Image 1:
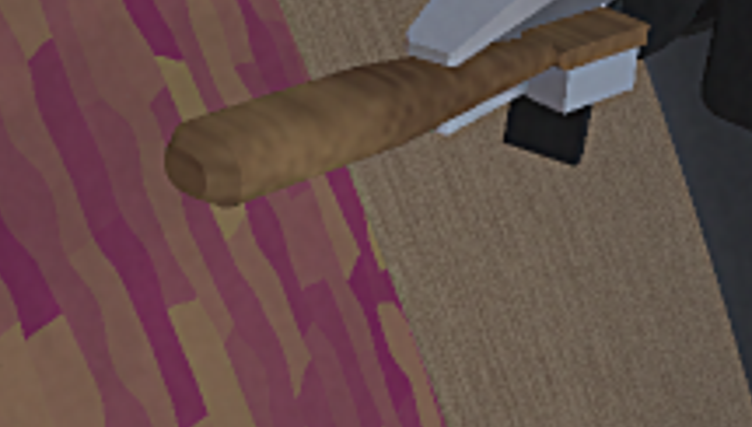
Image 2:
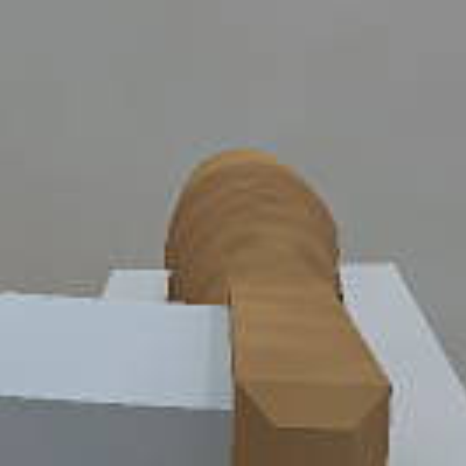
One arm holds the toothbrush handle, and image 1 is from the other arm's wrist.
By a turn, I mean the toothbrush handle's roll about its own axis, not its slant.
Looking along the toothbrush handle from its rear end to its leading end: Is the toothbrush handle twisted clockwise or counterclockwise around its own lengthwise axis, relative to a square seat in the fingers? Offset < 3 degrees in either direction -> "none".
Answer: clockwise

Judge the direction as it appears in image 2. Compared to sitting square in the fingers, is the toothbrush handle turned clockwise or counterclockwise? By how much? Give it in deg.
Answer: clockwise, 4 degrees

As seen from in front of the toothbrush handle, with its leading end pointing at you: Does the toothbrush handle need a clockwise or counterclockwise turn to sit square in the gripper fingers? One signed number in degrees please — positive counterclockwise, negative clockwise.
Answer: -4

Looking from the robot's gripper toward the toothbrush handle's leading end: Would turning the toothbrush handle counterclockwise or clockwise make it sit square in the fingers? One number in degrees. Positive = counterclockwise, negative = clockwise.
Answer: 4

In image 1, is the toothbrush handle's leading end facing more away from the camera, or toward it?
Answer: toward
